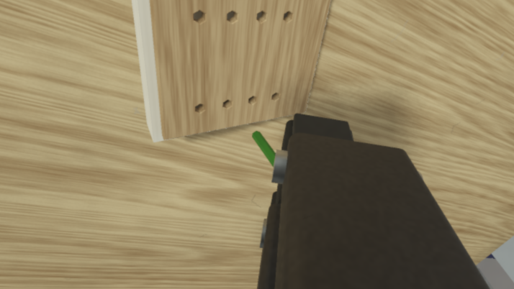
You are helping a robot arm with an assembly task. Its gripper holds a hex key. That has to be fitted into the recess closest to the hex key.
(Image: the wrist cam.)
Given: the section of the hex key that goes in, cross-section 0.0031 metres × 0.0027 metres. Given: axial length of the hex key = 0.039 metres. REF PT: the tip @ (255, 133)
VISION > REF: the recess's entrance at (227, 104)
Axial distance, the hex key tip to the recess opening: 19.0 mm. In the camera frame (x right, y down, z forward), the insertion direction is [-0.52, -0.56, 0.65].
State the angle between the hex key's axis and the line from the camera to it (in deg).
47°
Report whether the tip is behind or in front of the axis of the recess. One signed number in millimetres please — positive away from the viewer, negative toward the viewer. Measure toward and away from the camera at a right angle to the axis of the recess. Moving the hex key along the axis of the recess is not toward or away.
1
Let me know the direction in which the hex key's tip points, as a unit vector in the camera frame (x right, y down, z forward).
[-0.52, -0.56, 0.65]
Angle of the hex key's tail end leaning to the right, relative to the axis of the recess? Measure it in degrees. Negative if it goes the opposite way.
0
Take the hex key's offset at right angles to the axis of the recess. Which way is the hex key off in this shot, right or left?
It's off to the right.
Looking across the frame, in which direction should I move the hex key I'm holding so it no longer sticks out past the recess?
To the left.
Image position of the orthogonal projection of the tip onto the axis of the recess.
(248, 135)
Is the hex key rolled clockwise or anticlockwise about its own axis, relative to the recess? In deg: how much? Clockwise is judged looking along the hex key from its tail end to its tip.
Can't tell exactly from this view: somewhere between 7° clockwise and 28° anticlockwise. I'd look again from closer, or from another side.
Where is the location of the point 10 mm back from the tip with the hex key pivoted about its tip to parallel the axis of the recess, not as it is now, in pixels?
(269, 152)
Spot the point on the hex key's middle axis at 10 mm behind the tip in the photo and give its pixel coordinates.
(269, 152)
